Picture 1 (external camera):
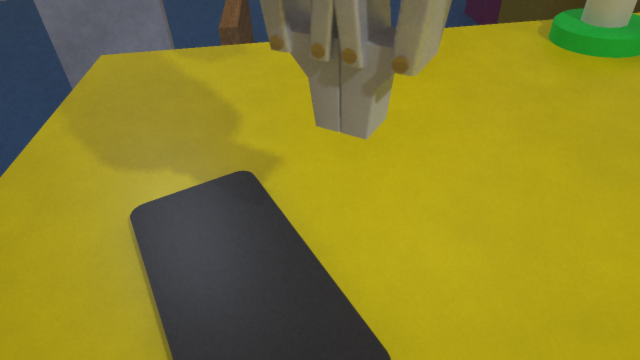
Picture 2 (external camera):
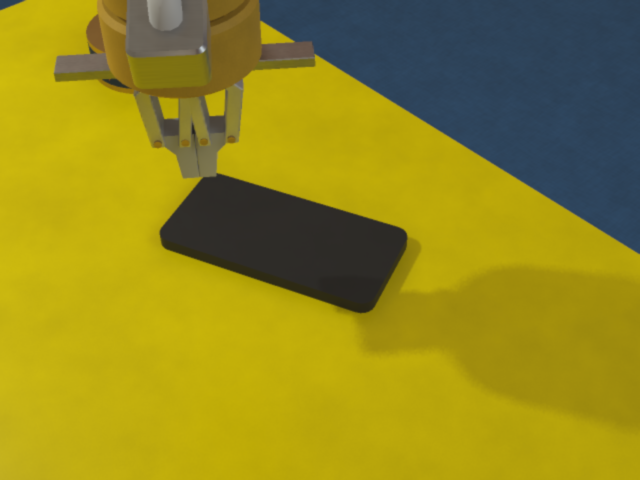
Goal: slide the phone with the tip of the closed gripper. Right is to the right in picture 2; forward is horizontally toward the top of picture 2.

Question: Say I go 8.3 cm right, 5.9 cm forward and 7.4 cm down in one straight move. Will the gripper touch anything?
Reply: No
